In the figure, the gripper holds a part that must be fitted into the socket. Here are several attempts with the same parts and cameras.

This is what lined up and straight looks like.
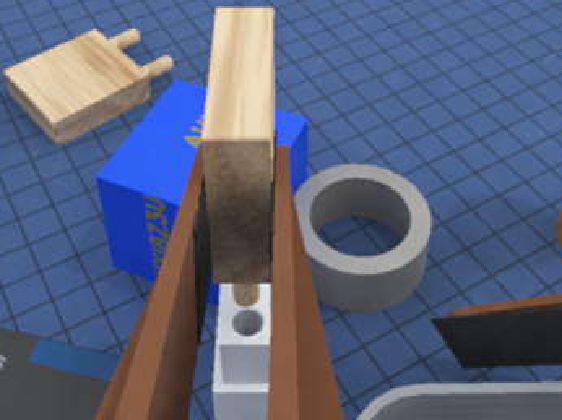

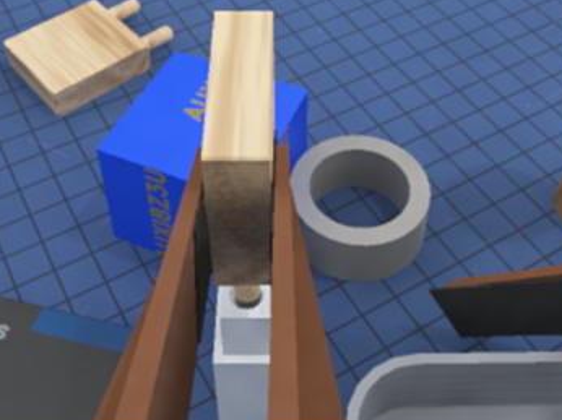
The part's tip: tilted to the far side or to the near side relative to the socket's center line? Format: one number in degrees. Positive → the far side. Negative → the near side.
+3

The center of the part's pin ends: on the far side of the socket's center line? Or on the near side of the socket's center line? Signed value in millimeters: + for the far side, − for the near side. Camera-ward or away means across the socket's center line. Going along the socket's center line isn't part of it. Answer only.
-2.2

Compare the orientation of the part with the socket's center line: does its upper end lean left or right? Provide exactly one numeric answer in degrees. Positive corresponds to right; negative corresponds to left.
0

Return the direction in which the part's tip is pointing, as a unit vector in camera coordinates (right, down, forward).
[0.00, 0.74, 0.67]

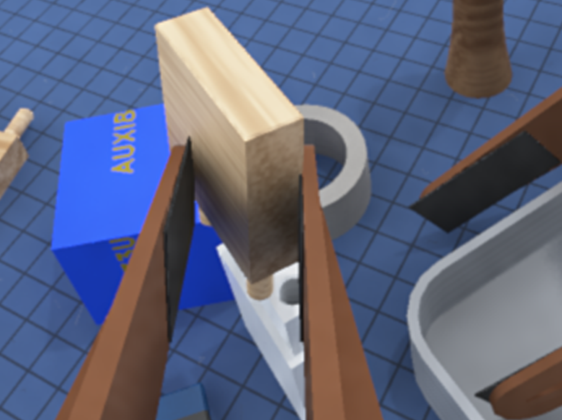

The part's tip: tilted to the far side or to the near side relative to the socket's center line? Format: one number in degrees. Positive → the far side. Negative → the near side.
-3

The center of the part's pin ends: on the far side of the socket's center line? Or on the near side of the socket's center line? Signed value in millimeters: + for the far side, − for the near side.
-2.5

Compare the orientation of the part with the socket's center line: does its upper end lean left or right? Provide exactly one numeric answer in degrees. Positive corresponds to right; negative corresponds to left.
+10

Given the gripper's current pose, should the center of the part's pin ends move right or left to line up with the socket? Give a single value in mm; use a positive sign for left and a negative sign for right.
-7.1

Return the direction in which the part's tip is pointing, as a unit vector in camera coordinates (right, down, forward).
[0.00, 0.80, 0.60]

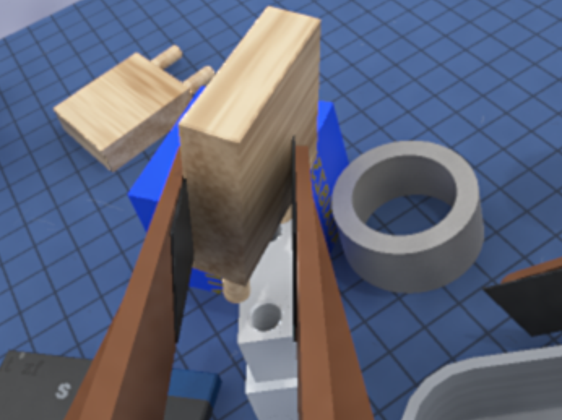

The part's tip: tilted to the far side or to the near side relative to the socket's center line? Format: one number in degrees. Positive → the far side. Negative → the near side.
+5

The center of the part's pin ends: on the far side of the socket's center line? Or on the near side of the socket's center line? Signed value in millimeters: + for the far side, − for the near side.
+2.5

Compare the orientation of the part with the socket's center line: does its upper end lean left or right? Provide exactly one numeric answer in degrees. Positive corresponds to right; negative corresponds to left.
+12

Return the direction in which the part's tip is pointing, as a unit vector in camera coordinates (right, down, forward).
[0.00, 0.80, 0.60]
